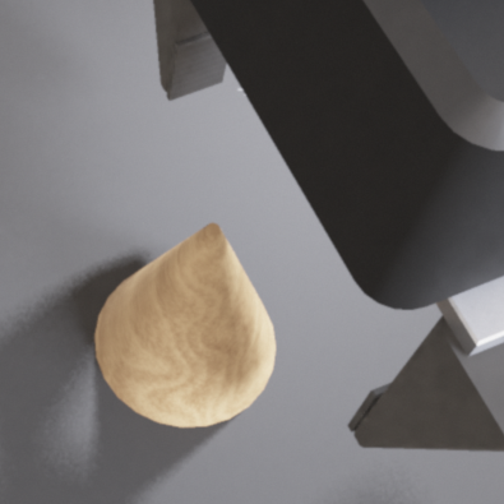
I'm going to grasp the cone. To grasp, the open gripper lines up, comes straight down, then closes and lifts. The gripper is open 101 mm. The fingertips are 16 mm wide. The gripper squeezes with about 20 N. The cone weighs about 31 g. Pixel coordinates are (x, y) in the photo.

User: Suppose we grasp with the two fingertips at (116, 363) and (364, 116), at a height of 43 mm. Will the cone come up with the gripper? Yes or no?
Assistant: Yes
